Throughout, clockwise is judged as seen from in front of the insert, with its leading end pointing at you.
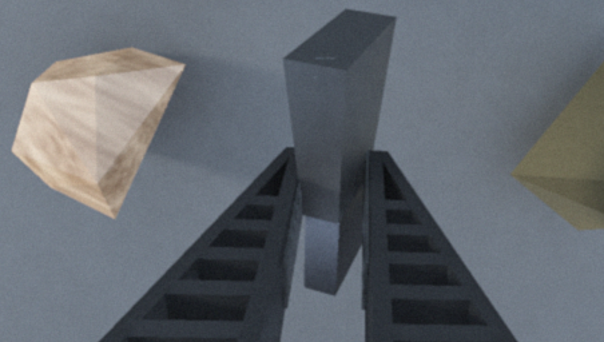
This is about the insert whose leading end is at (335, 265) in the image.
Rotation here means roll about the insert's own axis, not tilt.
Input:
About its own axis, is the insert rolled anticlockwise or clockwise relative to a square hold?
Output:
anticlockwise
